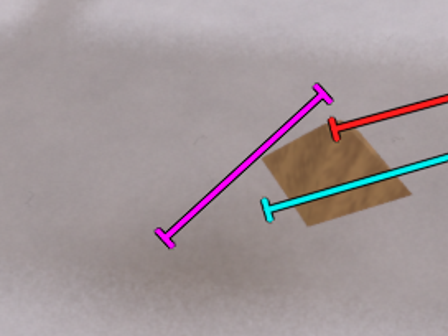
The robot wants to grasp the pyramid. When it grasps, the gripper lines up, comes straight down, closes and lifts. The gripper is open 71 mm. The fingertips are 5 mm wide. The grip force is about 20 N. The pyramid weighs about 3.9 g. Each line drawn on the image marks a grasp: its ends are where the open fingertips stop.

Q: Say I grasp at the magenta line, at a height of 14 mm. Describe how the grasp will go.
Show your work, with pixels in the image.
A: Open fingertips: (164, 238) and (322, 93)
Way in: clear.
Between the pads: nothing. They close 4 mm to the side of it.
Answer: The fingers miss it, and close on air.
